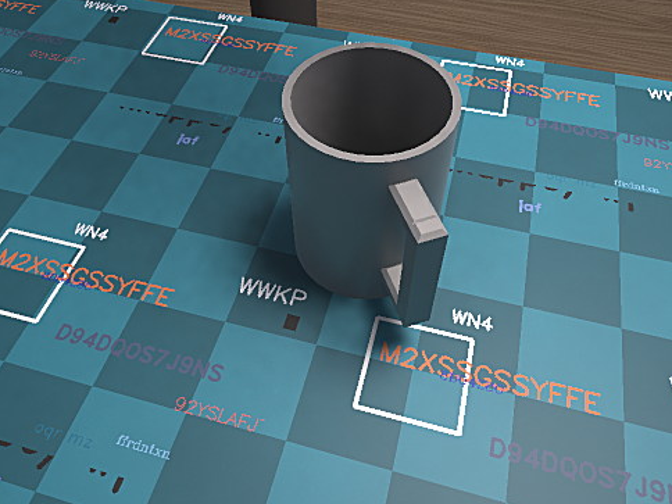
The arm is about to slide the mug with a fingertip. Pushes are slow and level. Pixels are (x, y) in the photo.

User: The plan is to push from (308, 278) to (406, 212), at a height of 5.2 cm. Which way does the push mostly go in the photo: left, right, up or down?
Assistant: right

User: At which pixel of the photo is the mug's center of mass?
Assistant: (371, 195)

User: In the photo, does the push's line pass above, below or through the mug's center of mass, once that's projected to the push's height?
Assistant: Below it

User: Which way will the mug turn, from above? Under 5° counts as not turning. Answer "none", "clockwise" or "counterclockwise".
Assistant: counterclockwise
